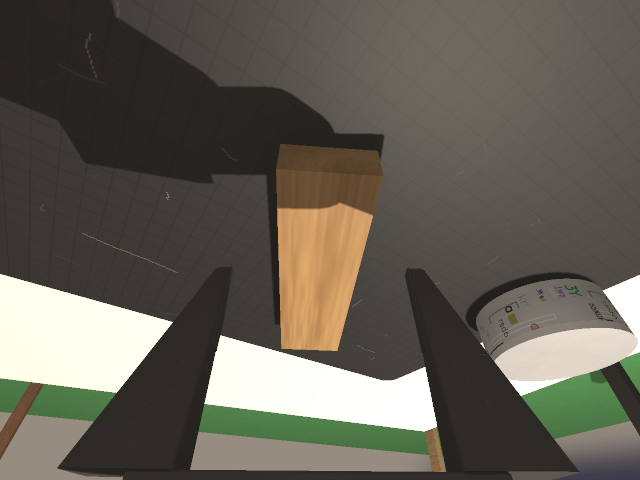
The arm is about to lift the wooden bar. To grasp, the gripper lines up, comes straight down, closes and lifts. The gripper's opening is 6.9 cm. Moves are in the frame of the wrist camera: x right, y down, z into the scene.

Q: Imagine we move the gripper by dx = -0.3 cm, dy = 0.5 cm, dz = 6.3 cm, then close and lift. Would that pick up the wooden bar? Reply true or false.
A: true
